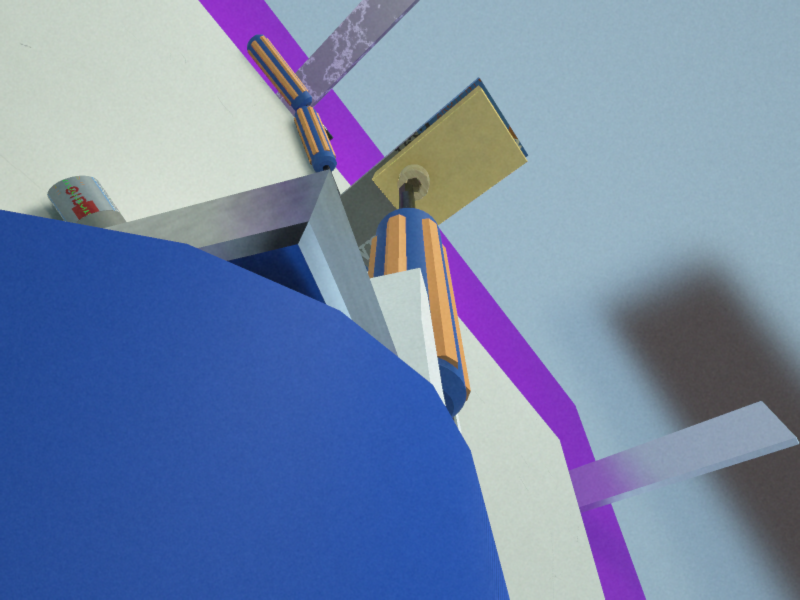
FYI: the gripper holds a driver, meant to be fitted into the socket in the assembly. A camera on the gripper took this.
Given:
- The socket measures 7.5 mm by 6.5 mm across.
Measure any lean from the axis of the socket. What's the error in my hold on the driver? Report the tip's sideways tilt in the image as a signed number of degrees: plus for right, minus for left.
-4.6°
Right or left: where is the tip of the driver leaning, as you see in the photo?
left
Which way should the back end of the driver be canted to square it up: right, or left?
It should be canted left.
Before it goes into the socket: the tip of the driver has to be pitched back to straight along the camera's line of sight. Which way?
Away from the lens
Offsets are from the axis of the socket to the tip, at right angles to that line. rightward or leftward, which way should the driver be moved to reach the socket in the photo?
rightward
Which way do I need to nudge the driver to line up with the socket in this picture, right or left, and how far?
Right, 2.7 mm
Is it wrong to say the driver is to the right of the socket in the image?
Yes
